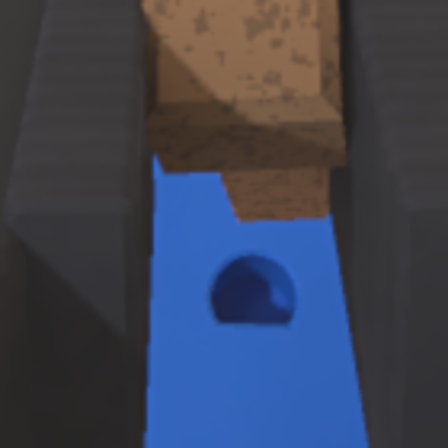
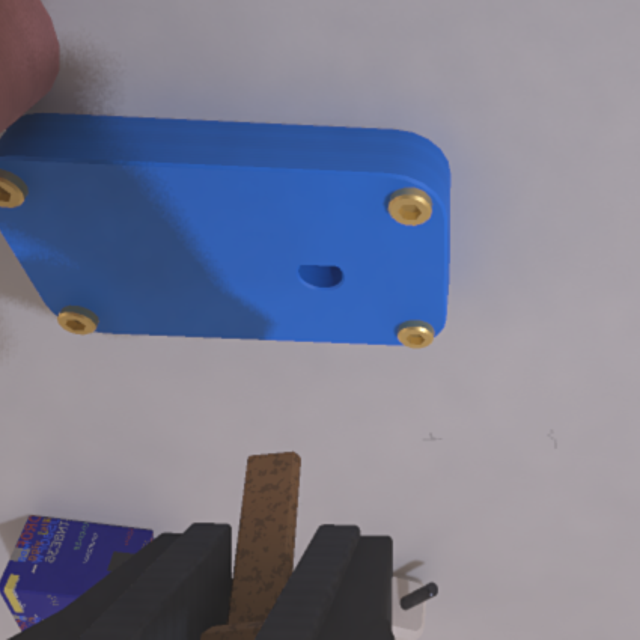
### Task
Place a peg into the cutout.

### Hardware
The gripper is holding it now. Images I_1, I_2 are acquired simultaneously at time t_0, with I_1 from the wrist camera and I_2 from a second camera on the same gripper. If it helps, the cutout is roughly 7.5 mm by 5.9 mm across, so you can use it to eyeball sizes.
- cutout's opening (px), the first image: (254, 297)
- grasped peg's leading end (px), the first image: (281, 190)
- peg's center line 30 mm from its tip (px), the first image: (242, 39)
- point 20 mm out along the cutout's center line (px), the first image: (264, 244)
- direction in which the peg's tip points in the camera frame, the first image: [0.10, 0.48, 0.87]
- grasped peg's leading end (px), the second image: (274, 460)
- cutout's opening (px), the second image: (320, 275)
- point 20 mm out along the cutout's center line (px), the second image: (297, 376)
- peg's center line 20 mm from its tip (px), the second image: (259, 614)
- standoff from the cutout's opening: 33.3 mm
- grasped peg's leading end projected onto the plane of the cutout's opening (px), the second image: (317, 277)
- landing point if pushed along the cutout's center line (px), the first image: (261, 289)
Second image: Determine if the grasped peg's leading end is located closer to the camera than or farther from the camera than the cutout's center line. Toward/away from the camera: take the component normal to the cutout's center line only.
farther
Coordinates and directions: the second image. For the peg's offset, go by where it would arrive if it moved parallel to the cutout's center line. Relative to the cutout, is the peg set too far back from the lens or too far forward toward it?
Too far back from the lens, 0.8 mm.
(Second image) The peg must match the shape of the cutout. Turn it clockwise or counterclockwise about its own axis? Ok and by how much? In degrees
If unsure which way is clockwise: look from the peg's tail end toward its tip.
clockwise, 3°
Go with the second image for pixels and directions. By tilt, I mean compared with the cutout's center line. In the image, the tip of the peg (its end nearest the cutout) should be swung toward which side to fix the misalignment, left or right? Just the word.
right
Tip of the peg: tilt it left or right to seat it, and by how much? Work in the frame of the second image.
Right by 7°
